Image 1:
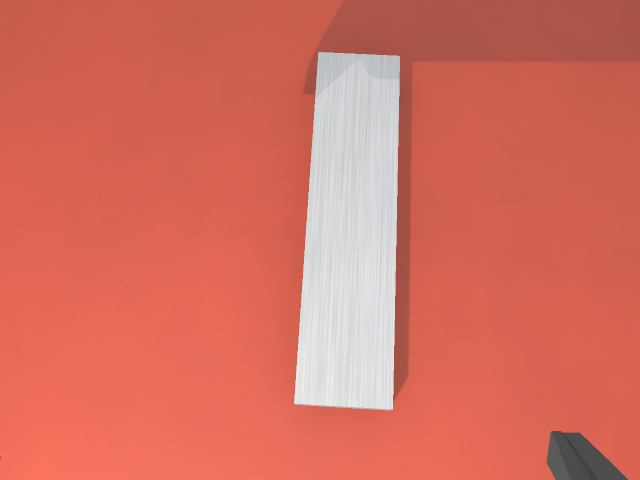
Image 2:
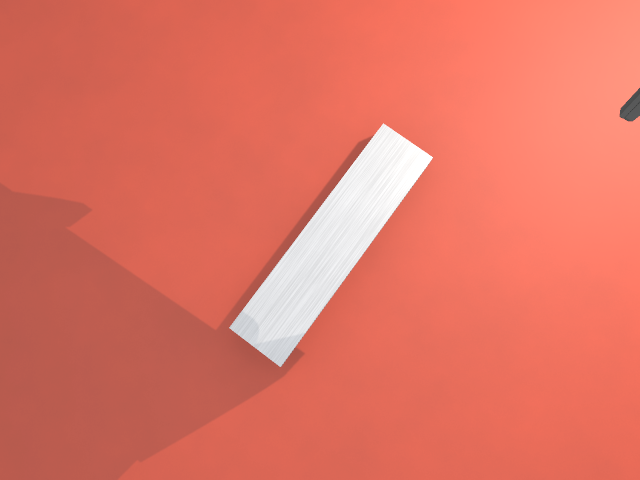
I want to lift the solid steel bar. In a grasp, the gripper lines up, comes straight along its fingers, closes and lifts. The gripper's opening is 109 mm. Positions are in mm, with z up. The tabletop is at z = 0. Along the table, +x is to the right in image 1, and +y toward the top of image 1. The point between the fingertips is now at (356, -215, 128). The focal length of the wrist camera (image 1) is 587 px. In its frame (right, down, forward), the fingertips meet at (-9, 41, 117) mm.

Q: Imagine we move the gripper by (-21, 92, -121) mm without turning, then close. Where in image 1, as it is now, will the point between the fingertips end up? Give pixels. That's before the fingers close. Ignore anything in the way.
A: (253, 216)

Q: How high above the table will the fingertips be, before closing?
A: 6 mm

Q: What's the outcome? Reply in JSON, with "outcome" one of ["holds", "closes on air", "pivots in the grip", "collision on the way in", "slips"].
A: {"outcome": "collision on the way in"}
